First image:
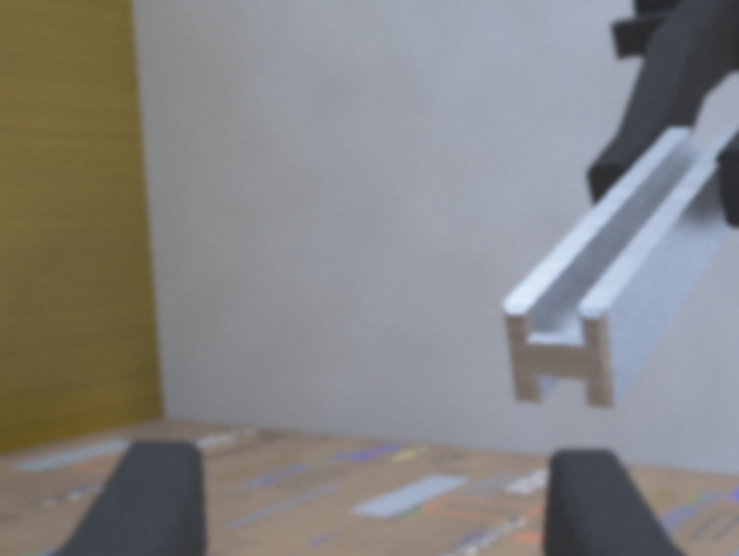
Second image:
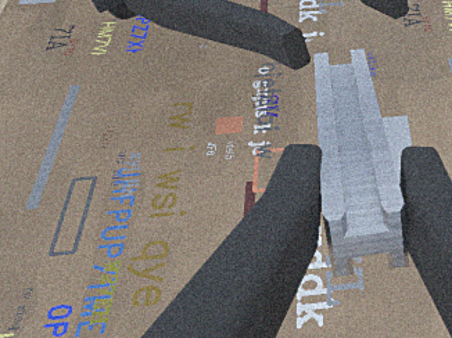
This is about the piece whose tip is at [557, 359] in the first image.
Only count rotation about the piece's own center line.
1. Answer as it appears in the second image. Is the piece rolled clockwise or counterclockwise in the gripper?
Counterclockwise
